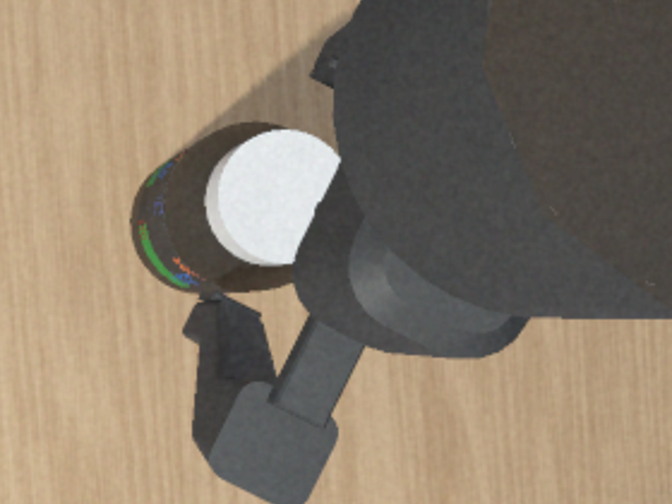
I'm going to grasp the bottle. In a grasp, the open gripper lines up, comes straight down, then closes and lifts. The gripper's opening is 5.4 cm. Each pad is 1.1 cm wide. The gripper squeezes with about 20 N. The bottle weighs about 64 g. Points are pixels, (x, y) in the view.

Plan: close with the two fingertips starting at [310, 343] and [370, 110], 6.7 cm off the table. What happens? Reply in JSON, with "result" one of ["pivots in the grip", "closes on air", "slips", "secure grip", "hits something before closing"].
{"result": "slips"}
